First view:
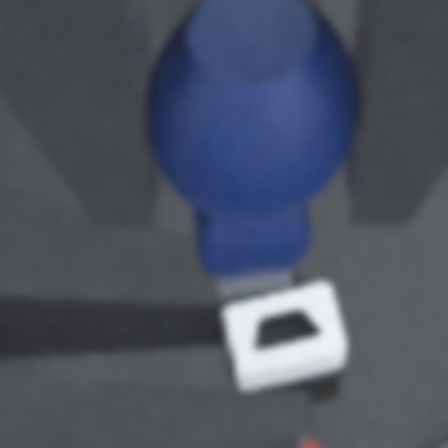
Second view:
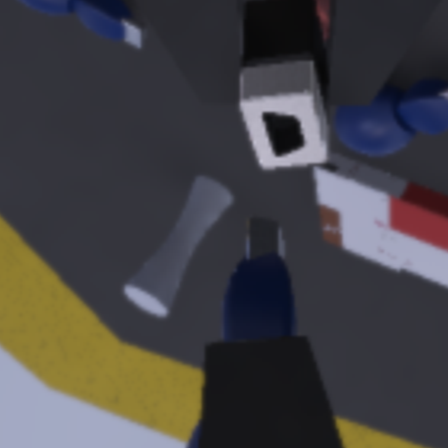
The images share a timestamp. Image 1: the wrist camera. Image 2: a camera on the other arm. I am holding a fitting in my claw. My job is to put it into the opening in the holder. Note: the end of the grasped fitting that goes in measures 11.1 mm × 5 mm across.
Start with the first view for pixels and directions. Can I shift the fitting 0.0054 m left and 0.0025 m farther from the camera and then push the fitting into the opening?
No. That move goes the wrong way. Roll the fitting 7 degrees counterclockwise, as seen from its tail end. Shift the fitting 0.0054 m right and 0.0025 m farther from the camera. Then guide it straight in.
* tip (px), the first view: [251, 277]
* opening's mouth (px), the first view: [284, 328]
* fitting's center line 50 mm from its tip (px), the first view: [251, 89]
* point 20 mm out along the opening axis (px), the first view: [286, 275]
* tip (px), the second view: [266, 233]
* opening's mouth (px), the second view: [285, 133]
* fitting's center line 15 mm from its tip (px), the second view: [262, 314]
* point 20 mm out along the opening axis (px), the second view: [281, 229]
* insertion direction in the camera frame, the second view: [0.04, -0.93, 0.36]
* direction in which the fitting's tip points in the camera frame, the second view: [0.04, -0.93, 0.35]
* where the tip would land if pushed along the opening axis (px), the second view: [272, 112]
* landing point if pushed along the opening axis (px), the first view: [252, 342]
